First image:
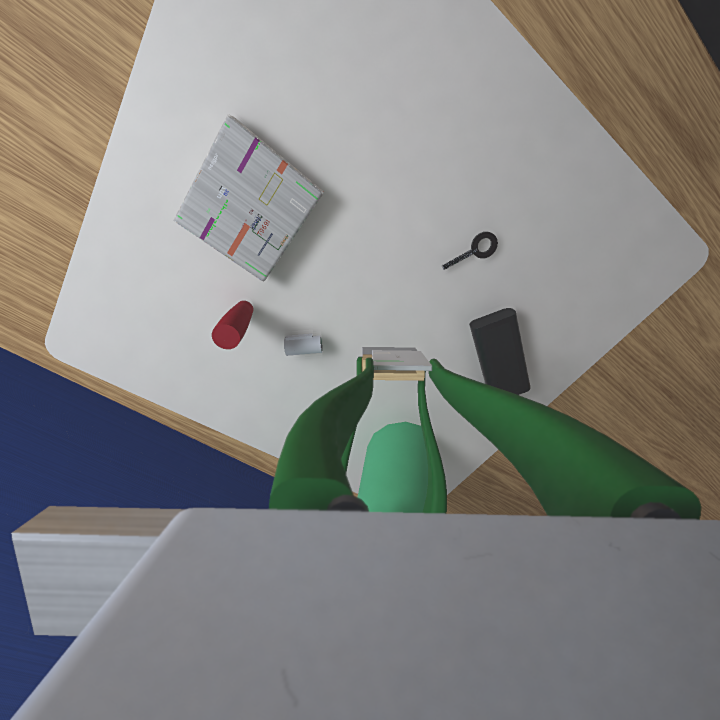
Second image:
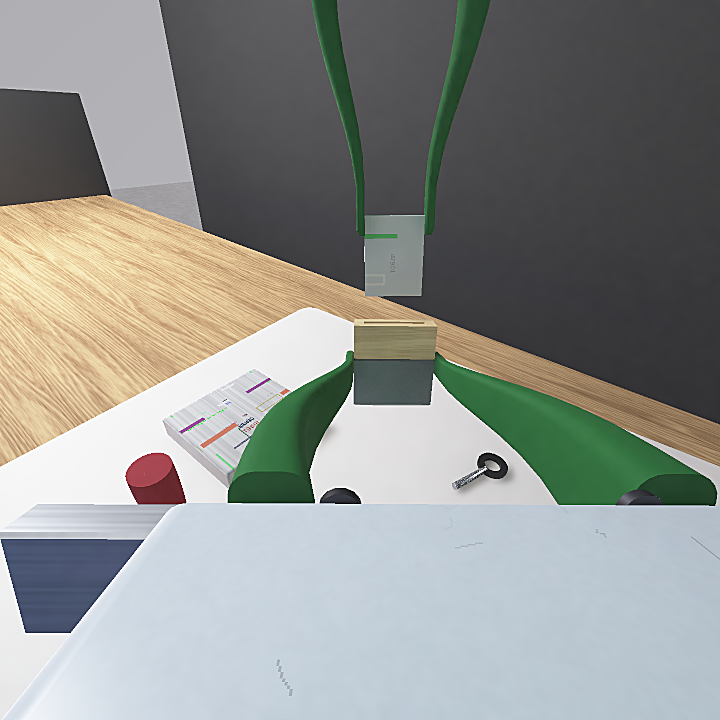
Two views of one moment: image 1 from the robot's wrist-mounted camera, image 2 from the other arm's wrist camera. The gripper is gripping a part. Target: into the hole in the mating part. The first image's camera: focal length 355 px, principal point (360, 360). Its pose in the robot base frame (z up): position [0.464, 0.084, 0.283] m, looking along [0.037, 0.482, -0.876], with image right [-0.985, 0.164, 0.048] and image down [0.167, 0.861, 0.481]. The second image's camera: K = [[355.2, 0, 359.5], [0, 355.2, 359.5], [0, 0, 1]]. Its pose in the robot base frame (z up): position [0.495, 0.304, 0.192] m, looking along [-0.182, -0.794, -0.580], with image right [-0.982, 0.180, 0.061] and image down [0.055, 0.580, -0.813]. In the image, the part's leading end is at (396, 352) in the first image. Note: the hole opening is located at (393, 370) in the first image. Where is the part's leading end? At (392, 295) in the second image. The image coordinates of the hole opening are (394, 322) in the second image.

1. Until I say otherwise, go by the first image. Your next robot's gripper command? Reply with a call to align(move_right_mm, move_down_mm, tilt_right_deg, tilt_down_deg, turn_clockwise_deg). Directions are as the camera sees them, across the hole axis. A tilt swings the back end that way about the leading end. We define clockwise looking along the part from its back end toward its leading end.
align(-0.2, 11.7, 1, 1, 0)
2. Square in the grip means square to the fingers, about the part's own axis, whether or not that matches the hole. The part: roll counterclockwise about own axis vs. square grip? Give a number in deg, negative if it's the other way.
0
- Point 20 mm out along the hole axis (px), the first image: (397, 381)
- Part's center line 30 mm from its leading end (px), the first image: (402, 366)
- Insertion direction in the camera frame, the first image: [0.00, -0.24, 0.97]
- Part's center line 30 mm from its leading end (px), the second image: (394, 220)
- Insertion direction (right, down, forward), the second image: [-0.01, 0.94, 0.35]
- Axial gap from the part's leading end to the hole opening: 8.8 mm
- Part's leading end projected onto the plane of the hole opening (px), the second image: (392, 315)
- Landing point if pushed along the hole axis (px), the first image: (394, 348)
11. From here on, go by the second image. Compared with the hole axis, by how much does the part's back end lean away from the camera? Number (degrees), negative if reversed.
1
